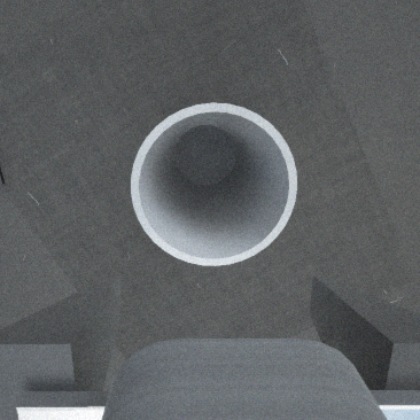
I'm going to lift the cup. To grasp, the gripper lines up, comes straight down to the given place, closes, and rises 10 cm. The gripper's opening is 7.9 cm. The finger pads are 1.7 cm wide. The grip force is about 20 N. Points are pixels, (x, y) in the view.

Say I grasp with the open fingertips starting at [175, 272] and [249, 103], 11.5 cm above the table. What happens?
The fingers miss it, and close on air.
